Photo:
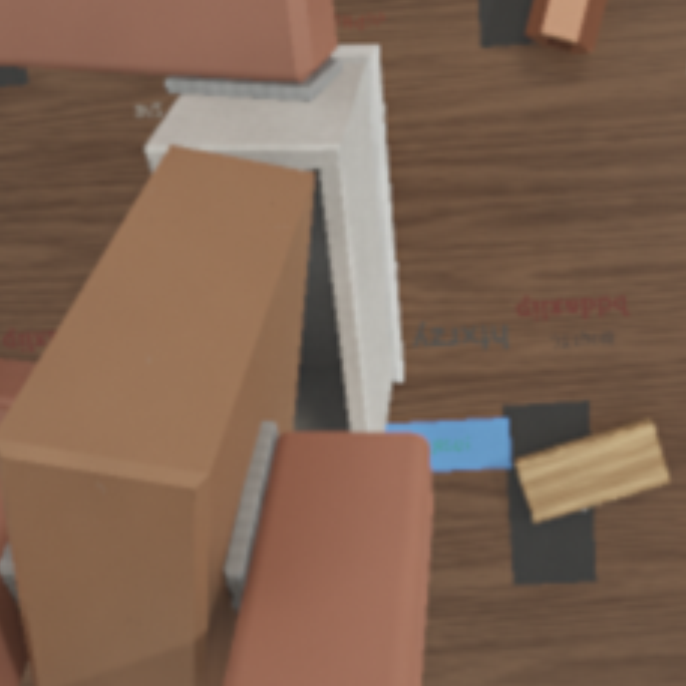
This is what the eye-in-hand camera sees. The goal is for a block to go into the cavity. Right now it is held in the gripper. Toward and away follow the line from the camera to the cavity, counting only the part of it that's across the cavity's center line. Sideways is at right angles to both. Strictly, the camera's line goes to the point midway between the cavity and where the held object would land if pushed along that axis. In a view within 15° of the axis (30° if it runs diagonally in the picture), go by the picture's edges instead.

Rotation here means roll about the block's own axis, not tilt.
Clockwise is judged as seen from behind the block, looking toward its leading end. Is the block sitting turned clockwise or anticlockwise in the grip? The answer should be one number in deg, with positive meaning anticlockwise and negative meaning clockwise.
-11
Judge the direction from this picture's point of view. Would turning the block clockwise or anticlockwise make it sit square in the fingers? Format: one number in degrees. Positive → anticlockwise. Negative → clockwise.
+11
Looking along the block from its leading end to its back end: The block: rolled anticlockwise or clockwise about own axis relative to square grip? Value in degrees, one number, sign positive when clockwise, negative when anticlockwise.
-11
